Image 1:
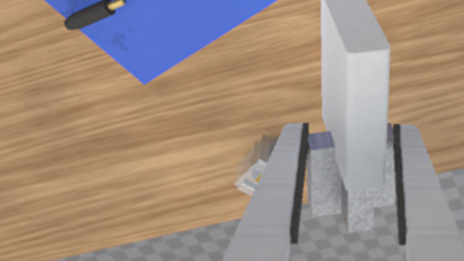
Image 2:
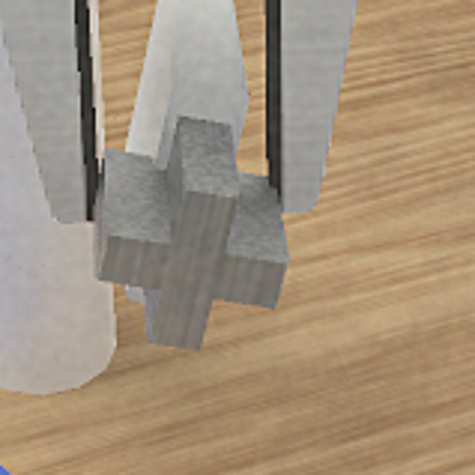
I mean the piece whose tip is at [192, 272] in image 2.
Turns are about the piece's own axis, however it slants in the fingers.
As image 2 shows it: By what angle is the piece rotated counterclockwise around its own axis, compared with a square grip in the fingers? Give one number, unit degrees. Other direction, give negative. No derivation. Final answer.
-14
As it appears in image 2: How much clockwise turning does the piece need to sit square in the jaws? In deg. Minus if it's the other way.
-14
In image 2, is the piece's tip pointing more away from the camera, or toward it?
Toward
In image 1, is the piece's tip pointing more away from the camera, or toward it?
Away
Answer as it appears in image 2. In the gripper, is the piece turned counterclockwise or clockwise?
Clockwise
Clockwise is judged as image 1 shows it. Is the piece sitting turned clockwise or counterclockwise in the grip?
Counterclockwise
